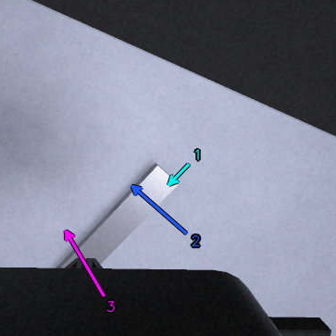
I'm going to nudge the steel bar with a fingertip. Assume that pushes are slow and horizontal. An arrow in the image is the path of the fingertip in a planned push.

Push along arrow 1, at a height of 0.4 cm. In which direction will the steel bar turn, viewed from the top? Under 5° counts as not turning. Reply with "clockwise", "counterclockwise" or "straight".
straight
